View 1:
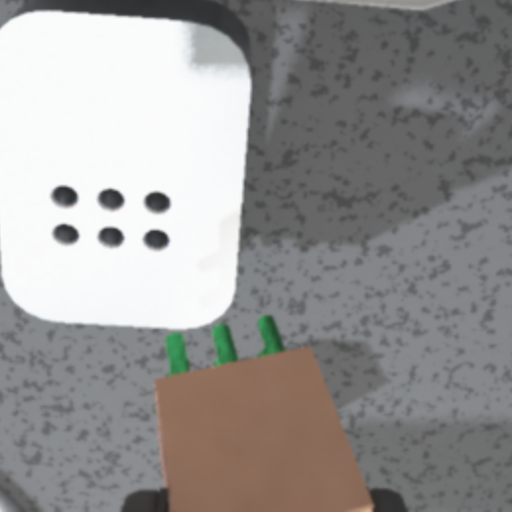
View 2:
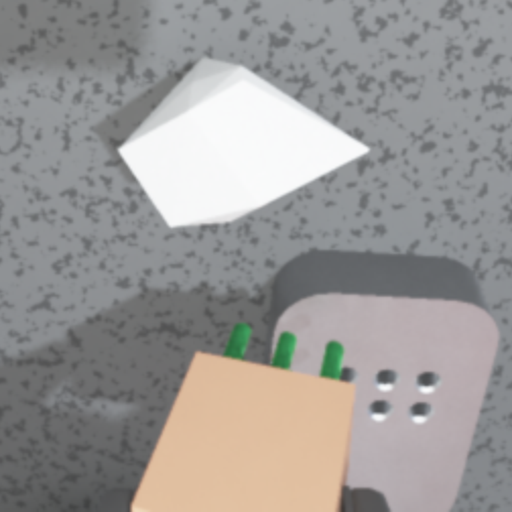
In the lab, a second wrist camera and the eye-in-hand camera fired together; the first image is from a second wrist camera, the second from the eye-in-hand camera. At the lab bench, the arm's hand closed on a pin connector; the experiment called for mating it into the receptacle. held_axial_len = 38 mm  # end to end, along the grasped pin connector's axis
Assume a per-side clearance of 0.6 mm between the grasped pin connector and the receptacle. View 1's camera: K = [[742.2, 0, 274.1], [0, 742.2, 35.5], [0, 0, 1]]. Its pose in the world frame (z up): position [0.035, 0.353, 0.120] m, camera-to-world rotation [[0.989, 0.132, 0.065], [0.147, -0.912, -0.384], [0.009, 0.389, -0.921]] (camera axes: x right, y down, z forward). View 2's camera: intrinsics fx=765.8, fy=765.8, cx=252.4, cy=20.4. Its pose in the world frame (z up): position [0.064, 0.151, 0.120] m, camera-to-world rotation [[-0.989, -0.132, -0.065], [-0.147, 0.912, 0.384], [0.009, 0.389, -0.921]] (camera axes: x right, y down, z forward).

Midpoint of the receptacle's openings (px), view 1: (111, 218)
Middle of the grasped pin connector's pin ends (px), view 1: (221, 347)
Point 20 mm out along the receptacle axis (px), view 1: (85, 300)
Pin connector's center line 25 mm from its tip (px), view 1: (255, 481)
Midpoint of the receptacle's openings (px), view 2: (383, 394)
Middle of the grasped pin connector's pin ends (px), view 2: (287, 357)
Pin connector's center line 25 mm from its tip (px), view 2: (251, 488)
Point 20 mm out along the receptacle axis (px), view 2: (403, 494)
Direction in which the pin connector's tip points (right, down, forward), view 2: [0.24, -0.35, 0.91]
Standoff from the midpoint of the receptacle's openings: 9.7 mm
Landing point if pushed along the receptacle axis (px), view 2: (284, 315)
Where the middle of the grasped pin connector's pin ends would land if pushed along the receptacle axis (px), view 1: (224, 307)
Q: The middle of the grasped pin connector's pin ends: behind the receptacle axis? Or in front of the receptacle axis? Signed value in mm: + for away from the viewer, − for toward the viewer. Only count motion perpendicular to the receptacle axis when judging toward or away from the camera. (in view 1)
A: 15.9
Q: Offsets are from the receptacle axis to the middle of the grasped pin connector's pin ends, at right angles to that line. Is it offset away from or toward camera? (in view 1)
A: Away
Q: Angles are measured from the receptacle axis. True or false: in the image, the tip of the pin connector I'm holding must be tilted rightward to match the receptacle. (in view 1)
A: True
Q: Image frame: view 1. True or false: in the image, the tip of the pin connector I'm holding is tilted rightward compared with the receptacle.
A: False
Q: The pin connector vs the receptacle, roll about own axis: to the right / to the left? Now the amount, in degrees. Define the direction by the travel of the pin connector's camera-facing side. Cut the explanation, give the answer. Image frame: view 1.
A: Left, 4°
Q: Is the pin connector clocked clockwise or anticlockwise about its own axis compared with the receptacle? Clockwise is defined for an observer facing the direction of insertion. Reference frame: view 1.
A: Anticlockwise
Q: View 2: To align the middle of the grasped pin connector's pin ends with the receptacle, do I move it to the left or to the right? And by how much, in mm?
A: Right, 16.3 mm
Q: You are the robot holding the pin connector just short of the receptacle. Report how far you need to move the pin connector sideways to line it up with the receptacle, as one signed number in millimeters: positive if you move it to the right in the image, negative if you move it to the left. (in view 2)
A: +16.3 mm
